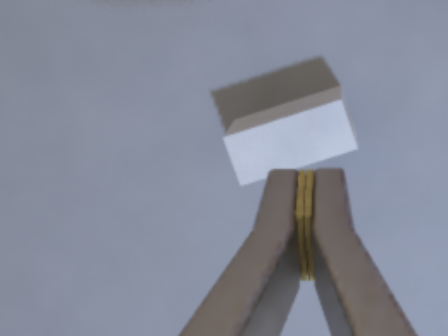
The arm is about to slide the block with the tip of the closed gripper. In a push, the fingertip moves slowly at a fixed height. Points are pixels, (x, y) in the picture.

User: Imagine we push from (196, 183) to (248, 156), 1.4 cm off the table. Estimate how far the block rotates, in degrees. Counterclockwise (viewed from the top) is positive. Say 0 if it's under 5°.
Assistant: 0
